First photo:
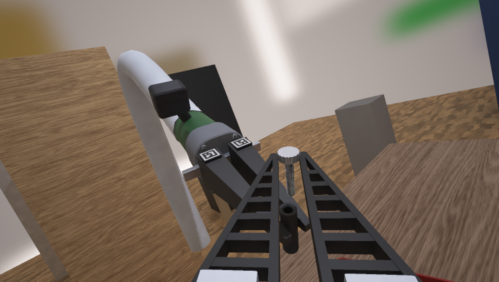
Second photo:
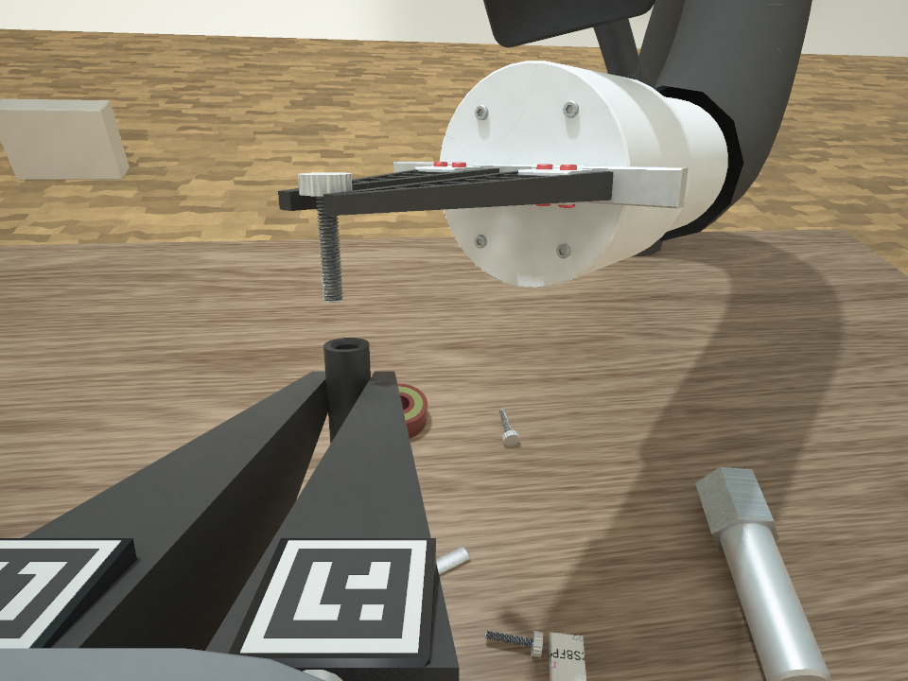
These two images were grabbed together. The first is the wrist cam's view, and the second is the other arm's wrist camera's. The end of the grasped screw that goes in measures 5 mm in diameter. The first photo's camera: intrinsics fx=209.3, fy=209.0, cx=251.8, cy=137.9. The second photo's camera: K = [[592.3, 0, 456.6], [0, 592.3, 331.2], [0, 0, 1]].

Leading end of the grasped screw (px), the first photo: (291, 193)
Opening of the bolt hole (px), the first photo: (287, 208)
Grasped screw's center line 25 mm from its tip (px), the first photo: (288, 159)
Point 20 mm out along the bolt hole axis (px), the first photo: (286, 183)
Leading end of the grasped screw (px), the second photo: (333, 300)
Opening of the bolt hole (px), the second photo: (346, 344)
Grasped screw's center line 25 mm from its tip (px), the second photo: (326, 195)
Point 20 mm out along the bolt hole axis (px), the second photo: (341, 264)
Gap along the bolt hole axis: 11.1 mm
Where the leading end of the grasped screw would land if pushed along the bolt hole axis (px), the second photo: (336, 343)
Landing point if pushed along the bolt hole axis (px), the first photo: (291, 207)

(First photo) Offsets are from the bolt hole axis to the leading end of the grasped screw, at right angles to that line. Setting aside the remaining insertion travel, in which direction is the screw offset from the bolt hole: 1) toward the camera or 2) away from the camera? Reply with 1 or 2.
2

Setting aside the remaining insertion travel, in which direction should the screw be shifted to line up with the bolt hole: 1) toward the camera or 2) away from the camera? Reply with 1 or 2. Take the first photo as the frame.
1

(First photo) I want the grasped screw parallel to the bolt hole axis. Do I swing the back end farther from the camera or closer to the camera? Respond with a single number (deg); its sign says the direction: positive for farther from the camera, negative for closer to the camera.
0

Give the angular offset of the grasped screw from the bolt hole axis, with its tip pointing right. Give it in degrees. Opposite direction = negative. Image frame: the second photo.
0
